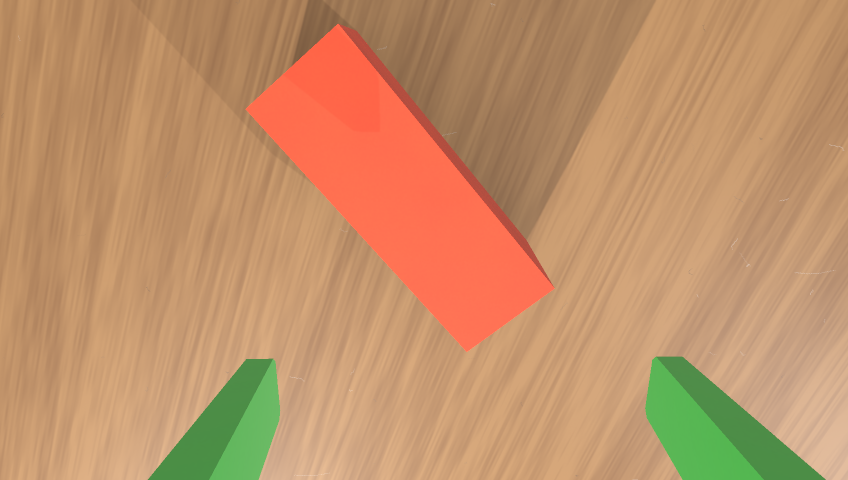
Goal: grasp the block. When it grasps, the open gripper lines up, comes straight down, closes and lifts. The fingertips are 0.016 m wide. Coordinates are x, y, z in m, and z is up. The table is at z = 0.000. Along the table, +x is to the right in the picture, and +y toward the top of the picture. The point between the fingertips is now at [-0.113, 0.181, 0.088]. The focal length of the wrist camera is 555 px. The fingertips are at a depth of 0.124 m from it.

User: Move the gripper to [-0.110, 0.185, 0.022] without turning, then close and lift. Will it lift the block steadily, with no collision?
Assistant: Yes.
